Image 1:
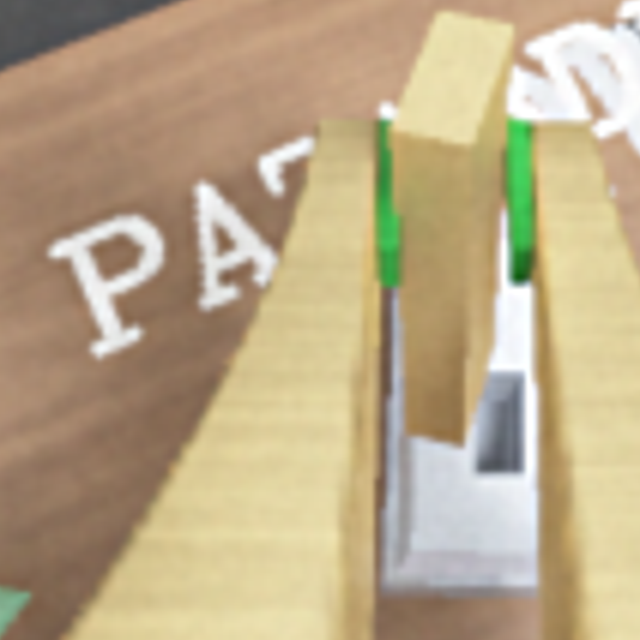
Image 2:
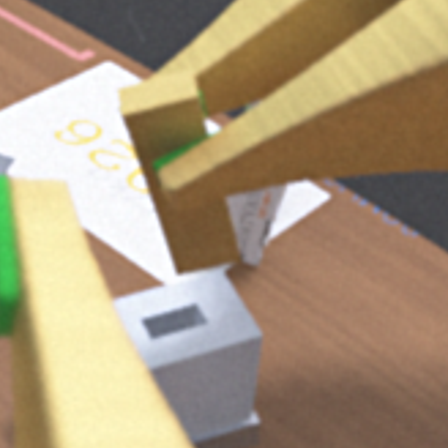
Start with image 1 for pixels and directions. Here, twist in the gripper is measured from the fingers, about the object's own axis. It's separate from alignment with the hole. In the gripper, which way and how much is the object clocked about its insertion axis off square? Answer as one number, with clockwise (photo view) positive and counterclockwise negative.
16°

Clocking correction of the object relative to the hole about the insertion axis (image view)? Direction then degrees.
CCW 16 deg

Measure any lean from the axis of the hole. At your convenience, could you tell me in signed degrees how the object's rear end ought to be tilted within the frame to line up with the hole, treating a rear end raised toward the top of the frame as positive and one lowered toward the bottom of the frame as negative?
-16°

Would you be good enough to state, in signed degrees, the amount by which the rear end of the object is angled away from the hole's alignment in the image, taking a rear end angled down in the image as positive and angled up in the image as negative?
-16°

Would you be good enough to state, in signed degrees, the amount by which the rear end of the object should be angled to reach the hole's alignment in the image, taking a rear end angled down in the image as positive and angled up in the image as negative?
+16°

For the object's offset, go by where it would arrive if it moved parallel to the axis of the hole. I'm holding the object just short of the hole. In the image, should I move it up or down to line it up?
up

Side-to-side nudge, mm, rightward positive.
9.2 mm

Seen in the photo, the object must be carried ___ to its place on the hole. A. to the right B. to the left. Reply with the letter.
A

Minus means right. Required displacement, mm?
-9.2 mm

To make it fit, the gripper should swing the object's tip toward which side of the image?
Left

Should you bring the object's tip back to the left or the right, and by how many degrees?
The left, 6°
